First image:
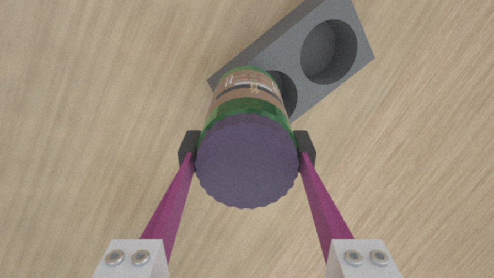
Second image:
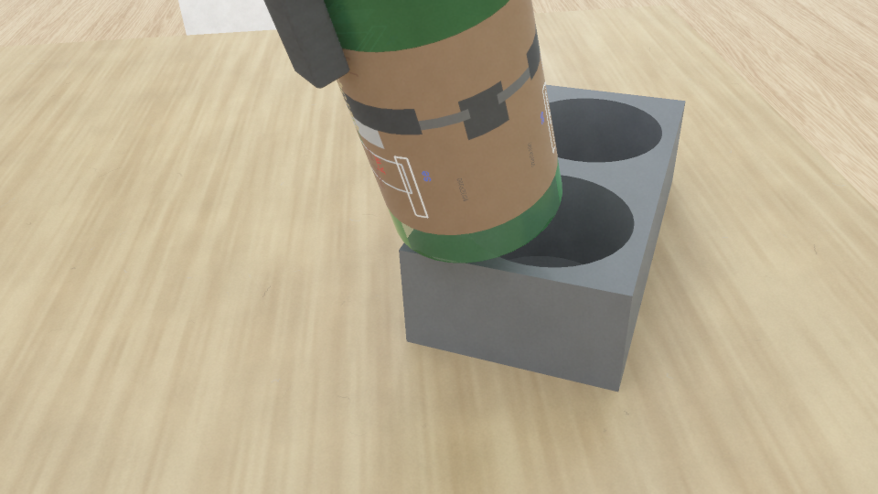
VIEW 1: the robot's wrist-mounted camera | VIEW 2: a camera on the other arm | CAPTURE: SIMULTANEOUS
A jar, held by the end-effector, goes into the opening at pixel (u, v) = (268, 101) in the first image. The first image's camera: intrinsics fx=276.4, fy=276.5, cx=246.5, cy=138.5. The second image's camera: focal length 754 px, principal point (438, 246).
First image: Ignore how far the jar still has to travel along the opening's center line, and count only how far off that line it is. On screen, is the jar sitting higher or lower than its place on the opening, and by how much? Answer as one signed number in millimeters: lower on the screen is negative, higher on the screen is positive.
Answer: +8.4 mm
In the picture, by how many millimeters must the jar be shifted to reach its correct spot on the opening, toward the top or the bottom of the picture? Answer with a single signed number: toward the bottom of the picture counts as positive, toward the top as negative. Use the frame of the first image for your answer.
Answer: +8.4 mm
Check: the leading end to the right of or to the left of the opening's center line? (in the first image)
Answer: left
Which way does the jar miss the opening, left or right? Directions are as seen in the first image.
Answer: left
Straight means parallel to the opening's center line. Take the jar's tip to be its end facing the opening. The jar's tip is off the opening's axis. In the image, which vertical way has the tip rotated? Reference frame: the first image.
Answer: Up
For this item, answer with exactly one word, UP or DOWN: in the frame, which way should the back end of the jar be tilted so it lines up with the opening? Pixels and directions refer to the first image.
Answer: UP
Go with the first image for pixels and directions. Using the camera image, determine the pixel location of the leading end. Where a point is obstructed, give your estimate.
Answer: (246, 98)
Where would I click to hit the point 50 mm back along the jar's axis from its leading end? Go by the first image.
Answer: (246, 122)
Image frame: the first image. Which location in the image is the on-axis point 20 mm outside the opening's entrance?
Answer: (276, 108)
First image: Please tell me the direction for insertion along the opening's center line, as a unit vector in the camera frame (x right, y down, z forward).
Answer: [-0.26, -0.42, 0.87]
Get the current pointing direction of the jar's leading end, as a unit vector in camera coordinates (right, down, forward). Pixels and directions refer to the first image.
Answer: [0.00, -0.47, 0.88]
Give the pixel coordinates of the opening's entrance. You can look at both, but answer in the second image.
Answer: (547, 216)
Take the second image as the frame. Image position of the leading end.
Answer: (477, 203)
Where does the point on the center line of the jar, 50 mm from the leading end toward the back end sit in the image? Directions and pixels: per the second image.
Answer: (442, 77)
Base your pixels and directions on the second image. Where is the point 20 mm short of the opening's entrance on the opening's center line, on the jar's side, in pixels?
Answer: (550, 165)
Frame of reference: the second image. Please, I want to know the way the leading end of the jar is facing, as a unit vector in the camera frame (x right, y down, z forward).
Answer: [0.24, 0.67, 0.70]
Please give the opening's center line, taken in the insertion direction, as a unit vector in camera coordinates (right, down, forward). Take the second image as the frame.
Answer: [0.04, 0.81, 0.58]
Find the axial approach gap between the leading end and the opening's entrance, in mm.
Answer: 10.4 mm
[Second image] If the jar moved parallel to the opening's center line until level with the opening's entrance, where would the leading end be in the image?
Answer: (477, 228)
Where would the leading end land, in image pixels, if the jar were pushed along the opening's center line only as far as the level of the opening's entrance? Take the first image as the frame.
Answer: (243, 94)
